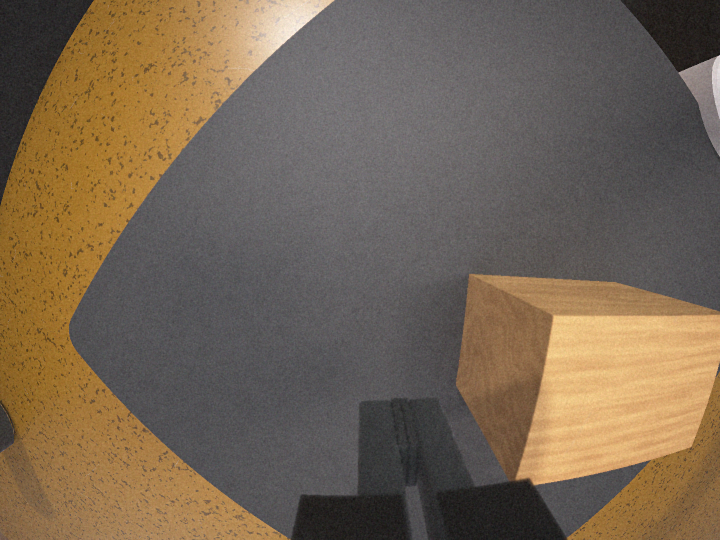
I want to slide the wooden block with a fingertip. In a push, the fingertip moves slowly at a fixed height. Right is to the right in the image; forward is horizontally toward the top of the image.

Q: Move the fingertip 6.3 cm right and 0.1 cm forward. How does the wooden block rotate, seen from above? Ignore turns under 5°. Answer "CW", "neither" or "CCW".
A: neither
